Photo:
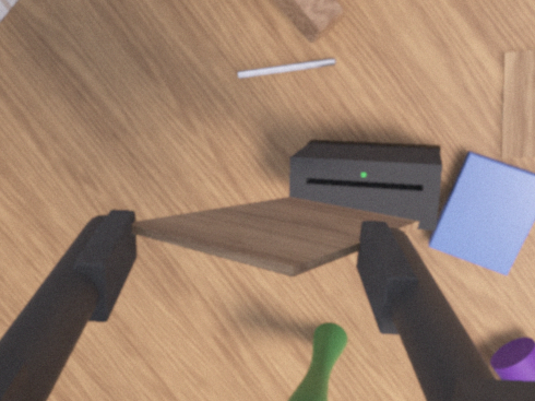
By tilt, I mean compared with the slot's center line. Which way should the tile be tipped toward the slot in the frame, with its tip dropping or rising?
rising
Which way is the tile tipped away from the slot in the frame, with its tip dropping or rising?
dropping
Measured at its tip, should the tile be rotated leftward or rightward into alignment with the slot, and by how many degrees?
Leftward, 18°
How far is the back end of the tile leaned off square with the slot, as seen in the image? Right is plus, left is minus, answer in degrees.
-18°
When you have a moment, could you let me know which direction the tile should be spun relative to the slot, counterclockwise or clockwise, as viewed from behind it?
Counterclockwise
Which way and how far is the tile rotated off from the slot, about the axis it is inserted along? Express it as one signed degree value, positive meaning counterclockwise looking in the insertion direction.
-3°
